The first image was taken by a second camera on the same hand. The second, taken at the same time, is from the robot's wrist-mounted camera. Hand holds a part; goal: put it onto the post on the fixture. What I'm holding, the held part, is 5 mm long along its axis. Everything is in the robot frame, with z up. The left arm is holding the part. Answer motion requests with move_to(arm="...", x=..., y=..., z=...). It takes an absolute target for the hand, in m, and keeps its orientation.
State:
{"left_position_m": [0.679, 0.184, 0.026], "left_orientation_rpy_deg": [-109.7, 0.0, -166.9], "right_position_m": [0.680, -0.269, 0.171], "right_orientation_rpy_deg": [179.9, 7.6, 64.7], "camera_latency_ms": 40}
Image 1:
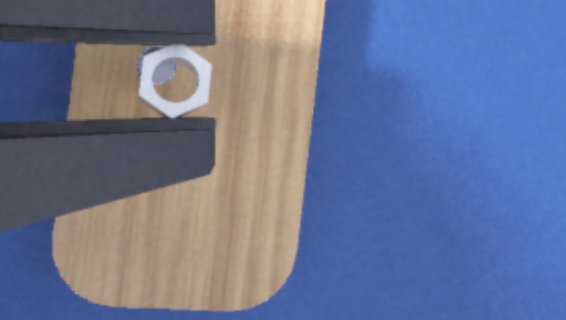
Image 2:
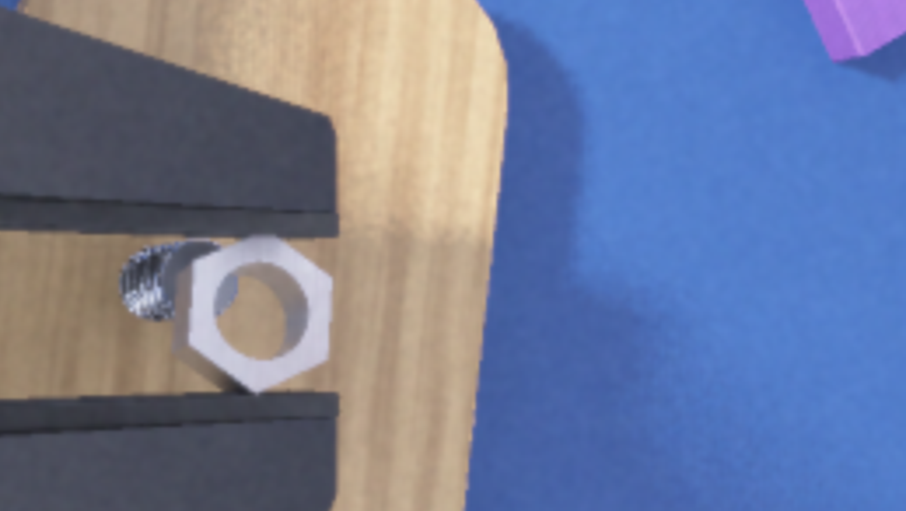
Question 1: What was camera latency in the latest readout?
40 ms
